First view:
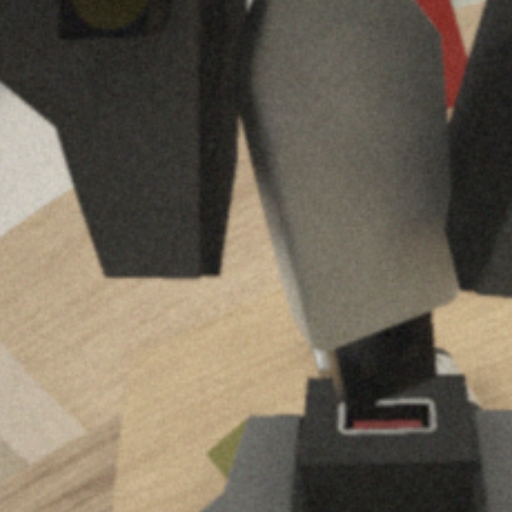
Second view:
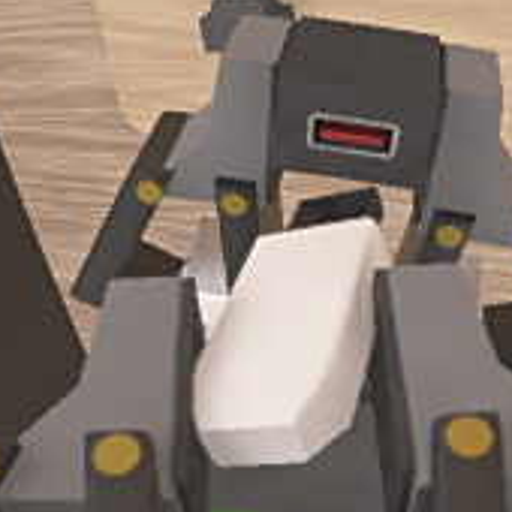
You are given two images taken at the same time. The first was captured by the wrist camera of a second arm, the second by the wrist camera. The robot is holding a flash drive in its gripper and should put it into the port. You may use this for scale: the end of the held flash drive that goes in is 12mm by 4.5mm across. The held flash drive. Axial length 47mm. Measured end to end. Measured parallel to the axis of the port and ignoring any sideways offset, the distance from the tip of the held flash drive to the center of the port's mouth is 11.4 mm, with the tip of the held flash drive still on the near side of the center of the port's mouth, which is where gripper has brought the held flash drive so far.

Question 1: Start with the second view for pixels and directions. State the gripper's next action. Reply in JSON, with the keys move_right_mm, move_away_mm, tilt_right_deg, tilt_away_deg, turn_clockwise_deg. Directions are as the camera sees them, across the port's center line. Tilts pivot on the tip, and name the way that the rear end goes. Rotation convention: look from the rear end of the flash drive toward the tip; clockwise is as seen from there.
{"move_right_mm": -0.3, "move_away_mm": -5.0, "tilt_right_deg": 6, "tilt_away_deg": 3, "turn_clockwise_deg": 25}
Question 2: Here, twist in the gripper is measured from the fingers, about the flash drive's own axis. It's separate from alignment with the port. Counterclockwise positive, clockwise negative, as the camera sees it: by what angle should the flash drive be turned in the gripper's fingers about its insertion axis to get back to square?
-19°
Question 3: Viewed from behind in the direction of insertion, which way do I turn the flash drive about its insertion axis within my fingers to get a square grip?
Clockwise
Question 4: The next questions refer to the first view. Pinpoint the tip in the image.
(387,385)
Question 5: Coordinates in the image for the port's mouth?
(387,416)
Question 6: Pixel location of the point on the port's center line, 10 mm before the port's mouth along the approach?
(386,365)
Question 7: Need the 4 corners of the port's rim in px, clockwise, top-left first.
(344,404), (429,402), (431,428), (343,430)
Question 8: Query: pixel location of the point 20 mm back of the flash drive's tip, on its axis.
(364,244)
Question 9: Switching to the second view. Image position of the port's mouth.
(352,135)
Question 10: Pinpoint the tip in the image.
(342,205)
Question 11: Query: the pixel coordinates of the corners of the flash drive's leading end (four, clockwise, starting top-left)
(299,199), (376,185), (385,211), (309,224)
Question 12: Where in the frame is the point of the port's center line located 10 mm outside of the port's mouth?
(345,172)
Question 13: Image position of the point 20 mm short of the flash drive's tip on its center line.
(310,289)
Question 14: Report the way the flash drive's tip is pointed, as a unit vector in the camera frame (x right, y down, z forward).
[0.21, -0.62, 0.76]
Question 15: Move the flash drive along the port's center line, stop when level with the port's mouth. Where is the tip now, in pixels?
(349,162)
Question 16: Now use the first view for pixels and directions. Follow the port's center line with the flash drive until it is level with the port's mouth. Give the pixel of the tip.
(388,443)
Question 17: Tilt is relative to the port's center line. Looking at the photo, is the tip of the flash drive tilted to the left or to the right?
To the right.
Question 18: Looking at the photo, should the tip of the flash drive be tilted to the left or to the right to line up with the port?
To the left.
